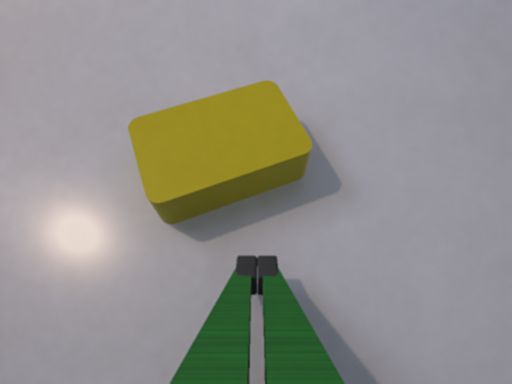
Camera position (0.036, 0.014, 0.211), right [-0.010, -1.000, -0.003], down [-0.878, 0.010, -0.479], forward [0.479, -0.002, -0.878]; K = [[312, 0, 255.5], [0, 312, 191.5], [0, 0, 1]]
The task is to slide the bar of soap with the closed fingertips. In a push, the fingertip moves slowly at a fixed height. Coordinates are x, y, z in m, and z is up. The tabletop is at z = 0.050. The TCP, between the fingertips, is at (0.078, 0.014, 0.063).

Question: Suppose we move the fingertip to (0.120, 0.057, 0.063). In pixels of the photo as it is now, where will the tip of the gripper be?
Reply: (175, 188)

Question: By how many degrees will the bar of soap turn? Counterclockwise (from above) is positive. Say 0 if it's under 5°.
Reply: -18

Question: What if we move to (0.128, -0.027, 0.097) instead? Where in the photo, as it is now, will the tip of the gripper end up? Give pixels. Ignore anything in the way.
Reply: (344, 135)

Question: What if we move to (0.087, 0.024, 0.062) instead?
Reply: (235, 245)

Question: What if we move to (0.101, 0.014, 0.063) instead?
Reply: (256, 218)
